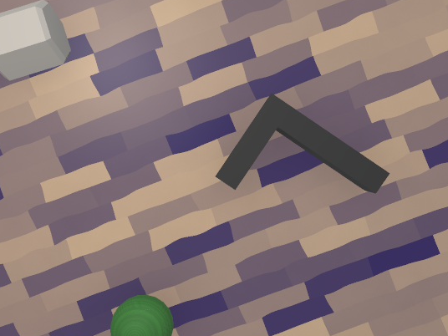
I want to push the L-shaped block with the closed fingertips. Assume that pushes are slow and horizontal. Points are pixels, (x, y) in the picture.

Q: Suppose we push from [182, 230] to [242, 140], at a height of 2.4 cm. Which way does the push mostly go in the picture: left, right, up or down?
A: up

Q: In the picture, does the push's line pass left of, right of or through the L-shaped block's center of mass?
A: Left of it

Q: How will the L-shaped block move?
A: It slides, and turns clockwise by about 20° (seen from above).
